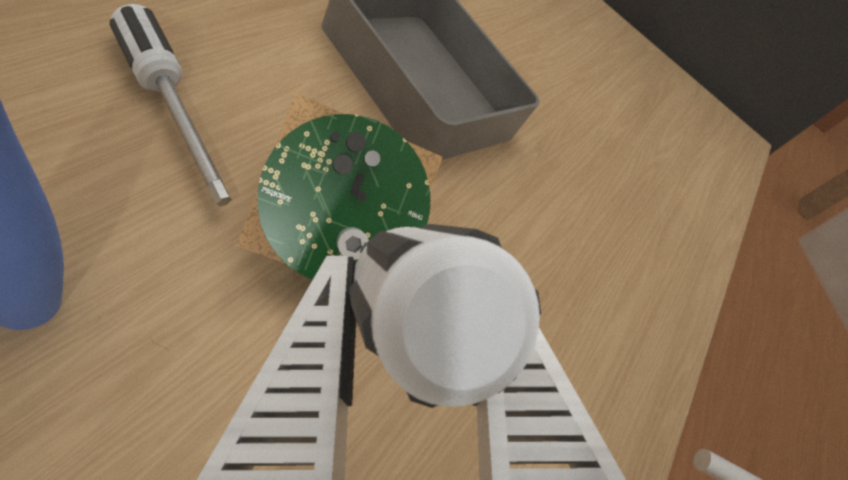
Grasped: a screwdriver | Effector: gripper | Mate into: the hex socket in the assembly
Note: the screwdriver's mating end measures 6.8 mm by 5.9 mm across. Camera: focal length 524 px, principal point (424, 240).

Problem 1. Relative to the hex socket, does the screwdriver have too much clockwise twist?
No.

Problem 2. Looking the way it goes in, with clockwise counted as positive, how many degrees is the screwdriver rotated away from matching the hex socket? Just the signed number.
-22

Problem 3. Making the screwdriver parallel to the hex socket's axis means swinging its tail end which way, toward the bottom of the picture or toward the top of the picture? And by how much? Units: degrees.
3 degrees down

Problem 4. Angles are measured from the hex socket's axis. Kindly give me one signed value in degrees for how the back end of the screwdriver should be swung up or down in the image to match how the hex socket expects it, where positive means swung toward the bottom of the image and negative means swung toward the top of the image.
+3°

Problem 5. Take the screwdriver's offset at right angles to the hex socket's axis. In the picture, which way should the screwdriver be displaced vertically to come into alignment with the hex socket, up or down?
Down

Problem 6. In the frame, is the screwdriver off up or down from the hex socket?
up

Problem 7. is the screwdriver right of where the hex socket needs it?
yes

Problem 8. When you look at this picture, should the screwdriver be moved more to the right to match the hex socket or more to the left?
left
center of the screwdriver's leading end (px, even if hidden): (369, 250)
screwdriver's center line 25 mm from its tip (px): (378, 257)
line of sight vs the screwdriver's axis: 7 degrees
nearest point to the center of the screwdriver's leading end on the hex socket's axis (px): (364, 257)
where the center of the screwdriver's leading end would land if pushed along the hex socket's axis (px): (358, 239)
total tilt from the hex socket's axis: 3 degrees
